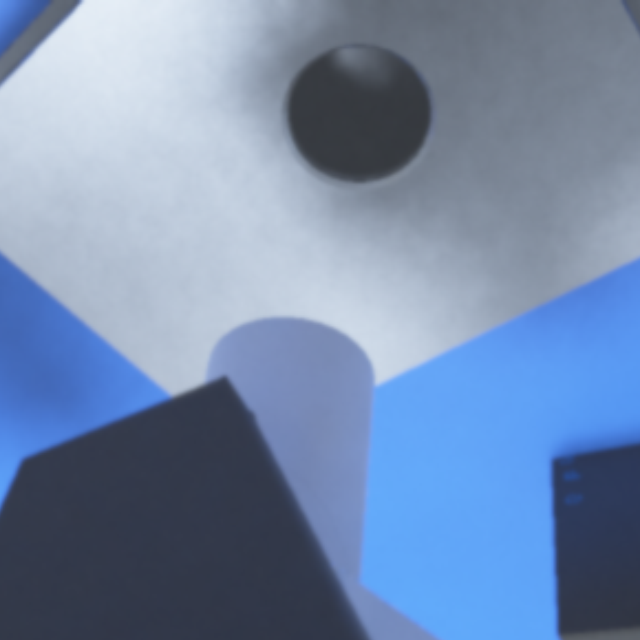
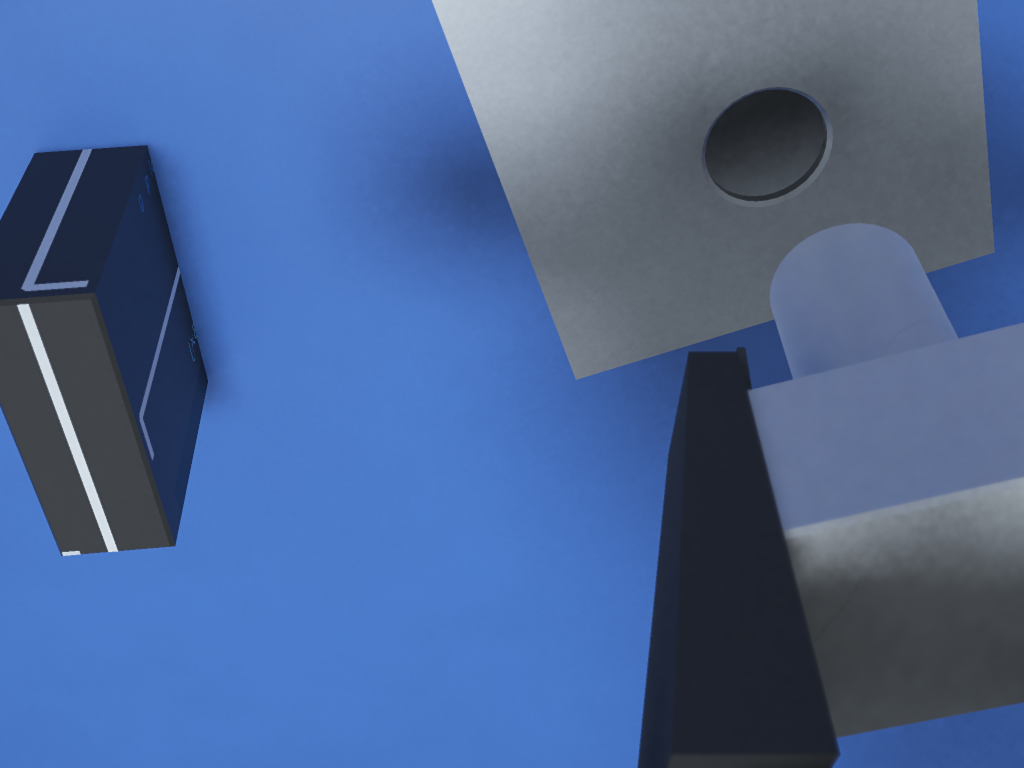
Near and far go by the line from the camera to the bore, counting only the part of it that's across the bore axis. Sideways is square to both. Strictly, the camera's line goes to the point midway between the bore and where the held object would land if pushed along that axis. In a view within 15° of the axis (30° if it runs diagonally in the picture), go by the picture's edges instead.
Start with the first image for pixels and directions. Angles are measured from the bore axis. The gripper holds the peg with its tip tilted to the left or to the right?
The tip is tilted to the left.
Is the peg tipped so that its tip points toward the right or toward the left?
Its tip points toward the left.
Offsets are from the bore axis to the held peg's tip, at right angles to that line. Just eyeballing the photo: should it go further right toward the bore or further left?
It should go further right.
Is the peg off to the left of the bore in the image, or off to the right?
It's off to the left.
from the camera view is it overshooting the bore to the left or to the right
to the left
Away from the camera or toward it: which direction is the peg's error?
Away from the camera.
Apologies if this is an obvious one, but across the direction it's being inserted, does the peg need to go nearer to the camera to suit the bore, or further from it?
nearer
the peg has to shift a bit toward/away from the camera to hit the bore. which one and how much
toward, 3.8 mm
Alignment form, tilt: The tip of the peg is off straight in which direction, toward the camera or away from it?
The tip is off straight by 4° toward the camera.
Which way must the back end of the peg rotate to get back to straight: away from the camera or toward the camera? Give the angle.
Toward the camera, 4°
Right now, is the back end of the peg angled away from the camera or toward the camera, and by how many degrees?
Away from the camera, 4 degrees
